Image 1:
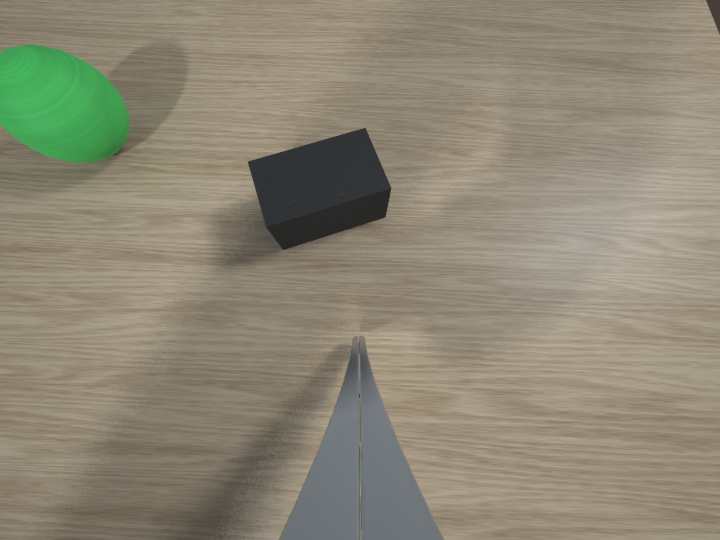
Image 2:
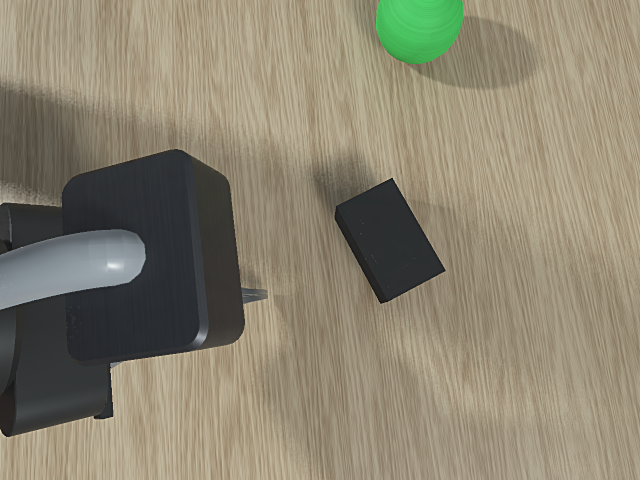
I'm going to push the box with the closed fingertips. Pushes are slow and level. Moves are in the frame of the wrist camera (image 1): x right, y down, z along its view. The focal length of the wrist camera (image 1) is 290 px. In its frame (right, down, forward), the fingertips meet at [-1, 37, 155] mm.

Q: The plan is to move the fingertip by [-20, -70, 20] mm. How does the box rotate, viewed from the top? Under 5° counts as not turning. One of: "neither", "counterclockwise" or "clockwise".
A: neither
